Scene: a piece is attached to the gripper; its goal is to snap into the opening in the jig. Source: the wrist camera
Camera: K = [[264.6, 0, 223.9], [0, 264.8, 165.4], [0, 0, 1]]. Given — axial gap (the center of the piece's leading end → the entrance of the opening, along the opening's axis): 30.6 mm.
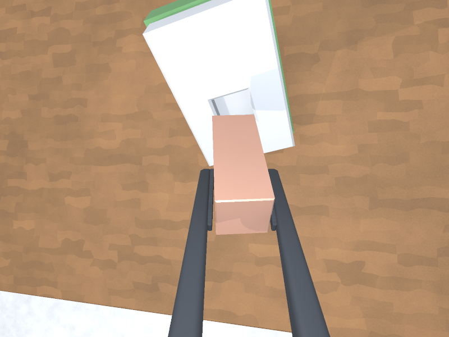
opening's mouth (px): (234, 111)
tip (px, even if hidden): (232, 131)
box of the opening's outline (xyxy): [211, 90, 256, 130]
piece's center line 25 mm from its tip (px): (236, 158)
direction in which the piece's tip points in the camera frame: [-0.05, -0.68, 0.73]
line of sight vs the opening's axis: 32.3 degrees
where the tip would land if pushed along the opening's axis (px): (231, 105)
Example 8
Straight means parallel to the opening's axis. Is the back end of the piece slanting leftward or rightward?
It slants rightward.
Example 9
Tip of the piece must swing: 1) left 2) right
2
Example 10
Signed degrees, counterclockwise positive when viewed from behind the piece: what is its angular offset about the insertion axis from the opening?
-18.1
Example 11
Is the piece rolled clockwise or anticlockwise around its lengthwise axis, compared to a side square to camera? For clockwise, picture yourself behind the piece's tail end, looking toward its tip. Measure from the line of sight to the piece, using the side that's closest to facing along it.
clockwise
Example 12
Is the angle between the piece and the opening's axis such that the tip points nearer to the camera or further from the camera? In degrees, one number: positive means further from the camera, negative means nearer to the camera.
0.8
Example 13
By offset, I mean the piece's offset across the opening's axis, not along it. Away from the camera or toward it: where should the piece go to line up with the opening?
Away from it
